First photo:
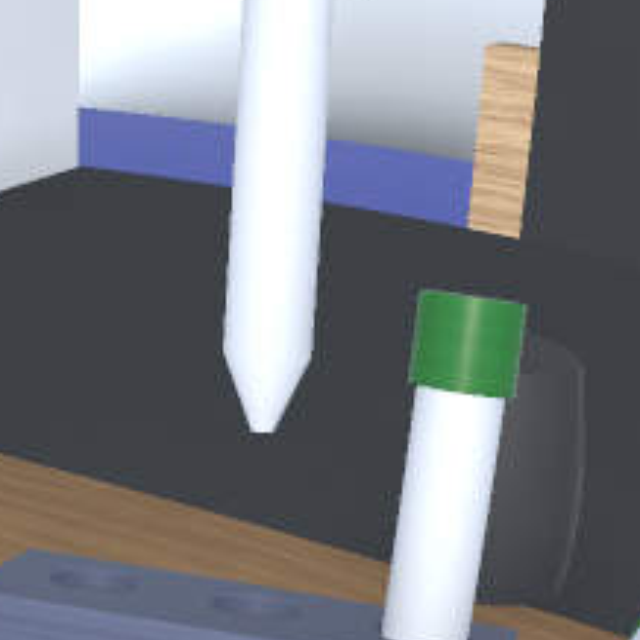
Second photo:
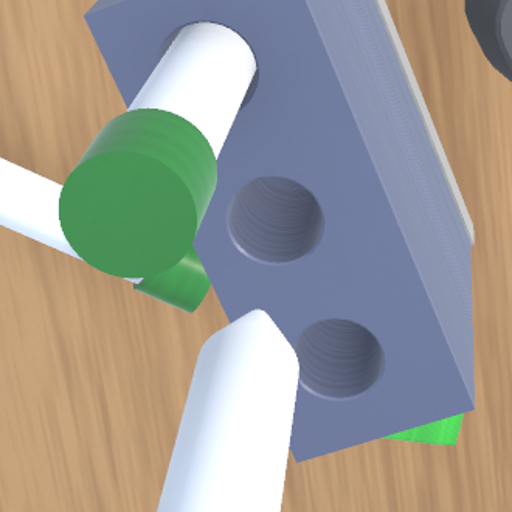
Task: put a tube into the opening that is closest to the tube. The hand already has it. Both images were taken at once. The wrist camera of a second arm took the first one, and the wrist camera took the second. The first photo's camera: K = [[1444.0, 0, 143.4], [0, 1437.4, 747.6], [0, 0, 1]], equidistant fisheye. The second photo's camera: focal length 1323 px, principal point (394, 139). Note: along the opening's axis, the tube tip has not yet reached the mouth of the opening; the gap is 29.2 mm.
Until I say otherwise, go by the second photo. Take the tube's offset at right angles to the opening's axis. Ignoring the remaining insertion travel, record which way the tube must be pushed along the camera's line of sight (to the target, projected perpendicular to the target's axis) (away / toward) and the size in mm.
Toward, 1.9 mm
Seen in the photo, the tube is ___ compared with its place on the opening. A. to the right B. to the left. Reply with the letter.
A
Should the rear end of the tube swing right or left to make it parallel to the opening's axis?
Left
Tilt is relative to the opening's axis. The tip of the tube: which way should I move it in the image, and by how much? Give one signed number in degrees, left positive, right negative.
-2°
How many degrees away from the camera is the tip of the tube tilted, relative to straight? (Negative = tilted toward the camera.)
-2°
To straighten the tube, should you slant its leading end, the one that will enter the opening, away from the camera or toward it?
away
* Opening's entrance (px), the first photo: (256, 605)
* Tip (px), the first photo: (262, 431)
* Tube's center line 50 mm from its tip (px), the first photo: (281, 123)
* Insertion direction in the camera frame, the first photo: [-0.10, 0.93, 0.35]
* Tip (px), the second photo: (257, 319)
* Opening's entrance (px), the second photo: (275, 221)
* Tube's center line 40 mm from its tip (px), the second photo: (222, 495)
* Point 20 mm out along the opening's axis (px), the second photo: (258, 276)
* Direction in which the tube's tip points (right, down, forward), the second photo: [0.01, -0.40, 0.92]
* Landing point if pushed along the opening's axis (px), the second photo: (281, 234)
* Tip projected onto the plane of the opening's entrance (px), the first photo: (241, 603)
